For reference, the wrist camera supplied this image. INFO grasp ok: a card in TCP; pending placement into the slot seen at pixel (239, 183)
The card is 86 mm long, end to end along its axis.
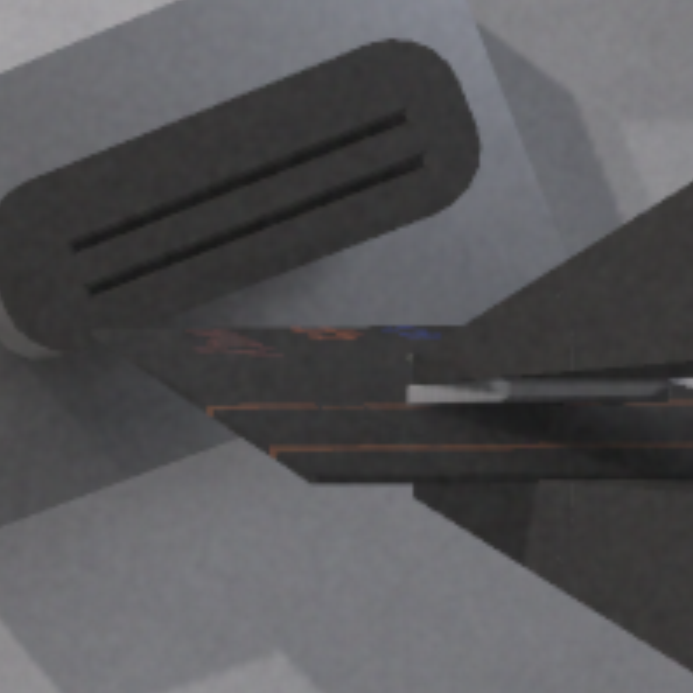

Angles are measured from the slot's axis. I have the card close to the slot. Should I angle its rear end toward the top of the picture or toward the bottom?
Top

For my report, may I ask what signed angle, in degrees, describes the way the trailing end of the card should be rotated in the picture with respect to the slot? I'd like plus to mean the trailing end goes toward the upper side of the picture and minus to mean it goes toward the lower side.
+11°

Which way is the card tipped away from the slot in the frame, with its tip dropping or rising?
rising

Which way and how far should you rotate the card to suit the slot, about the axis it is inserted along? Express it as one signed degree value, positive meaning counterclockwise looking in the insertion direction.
+21°

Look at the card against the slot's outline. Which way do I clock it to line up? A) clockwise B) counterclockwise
B

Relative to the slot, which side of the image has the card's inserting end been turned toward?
Left

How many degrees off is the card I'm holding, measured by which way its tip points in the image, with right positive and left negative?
-5°

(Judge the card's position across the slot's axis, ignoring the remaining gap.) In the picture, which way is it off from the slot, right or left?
right

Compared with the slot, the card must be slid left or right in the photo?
Left

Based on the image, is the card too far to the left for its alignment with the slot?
No

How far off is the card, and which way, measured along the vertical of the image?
23.9 mm toward the bottom

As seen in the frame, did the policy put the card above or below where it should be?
Below

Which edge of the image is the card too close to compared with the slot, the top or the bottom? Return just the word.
bottom
